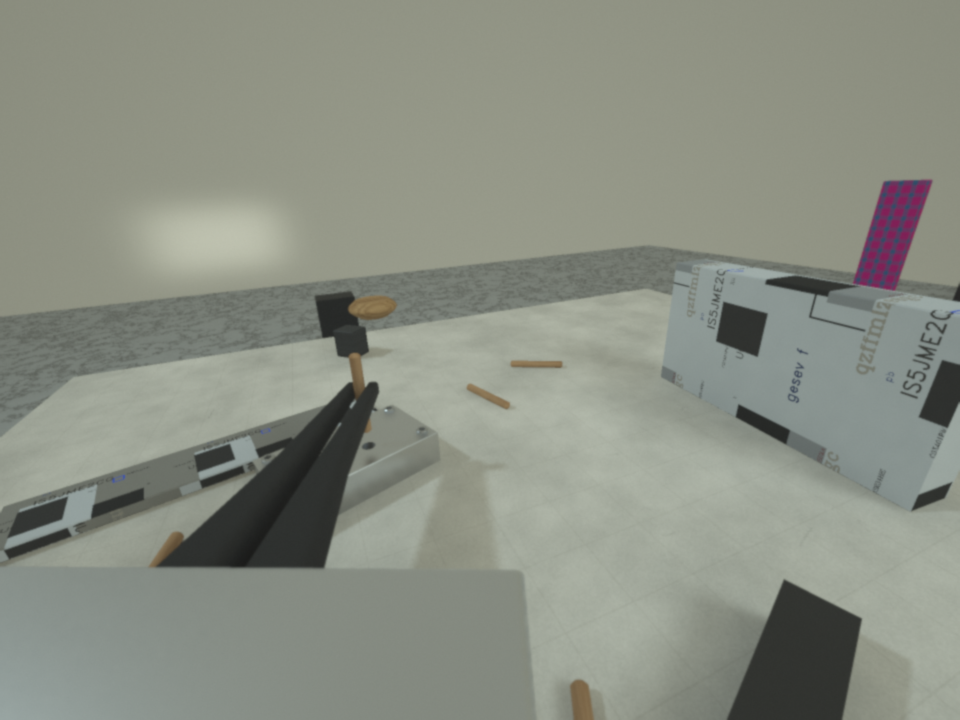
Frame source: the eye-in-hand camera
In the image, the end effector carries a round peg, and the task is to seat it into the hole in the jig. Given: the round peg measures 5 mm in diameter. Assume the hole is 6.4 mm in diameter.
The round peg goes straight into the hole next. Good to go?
Yes. It's lined up and straight, so slide it straight in.
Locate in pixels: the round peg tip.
(366, 431)
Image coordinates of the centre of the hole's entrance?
(368, 445)
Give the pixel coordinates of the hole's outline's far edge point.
(368, 442)
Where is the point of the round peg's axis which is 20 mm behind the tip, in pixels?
(360, 392)
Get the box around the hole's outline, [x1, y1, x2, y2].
[361, 442, 375, 449]
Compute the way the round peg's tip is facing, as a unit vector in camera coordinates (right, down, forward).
[0.04, 0.93, 0.38]
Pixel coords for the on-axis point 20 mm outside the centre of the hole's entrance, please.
(362, 408)
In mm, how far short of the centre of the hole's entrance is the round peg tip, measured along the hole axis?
8.0 mm
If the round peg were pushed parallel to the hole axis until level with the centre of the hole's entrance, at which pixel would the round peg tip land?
(368, 445)
